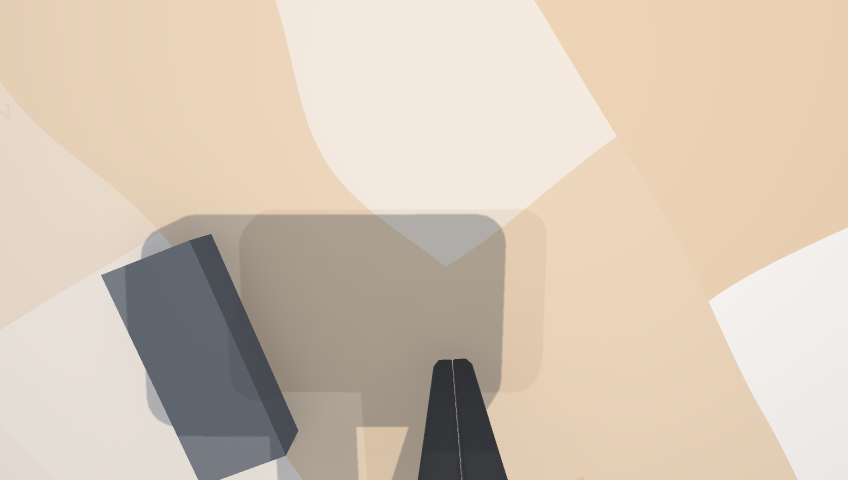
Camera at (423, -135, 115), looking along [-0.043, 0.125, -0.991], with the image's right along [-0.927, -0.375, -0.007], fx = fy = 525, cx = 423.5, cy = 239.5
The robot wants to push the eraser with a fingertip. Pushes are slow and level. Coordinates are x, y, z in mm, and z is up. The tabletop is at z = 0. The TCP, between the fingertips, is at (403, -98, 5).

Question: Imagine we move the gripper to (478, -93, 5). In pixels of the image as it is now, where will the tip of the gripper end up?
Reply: (118, 259)

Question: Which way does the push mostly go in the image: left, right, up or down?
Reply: left

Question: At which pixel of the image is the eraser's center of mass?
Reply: (206, 358)

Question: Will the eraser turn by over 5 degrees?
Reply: Yes.

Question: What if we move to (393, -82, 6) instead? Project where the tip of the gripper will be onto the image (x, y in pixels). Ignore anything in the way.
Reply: (467, 444)
